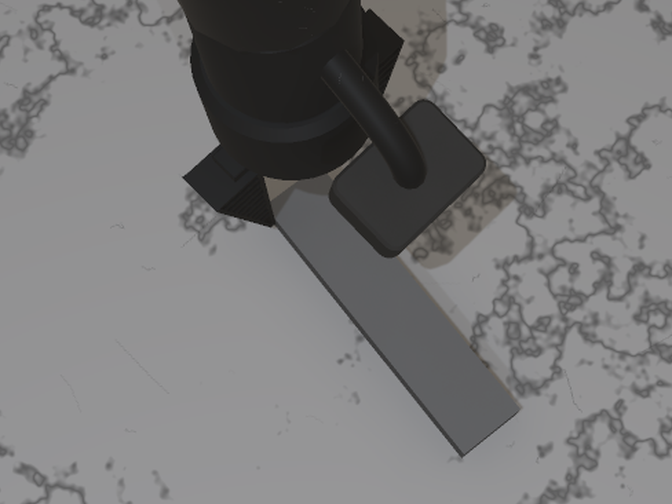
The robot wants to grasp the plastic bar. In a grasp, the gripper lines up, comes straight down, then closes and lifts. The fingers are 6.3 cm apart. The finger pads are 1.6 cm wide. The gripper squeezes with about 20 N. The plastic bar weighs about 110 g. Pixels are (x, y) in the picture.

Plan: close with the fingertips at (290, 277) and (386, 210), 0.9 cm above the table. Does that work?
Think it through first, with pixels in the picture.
Way in: clear.
The fingers overlap it by 1.1 cm from their tips.
Width at the pads: 3.7 cm
Once gripped, the pads press on it head-on.
Weight: about 110 g
Center of mass: (389, 309), 4.6 cm horizontally from the middle of where it's gripped
The pads can hold that.
Answer: Yes.
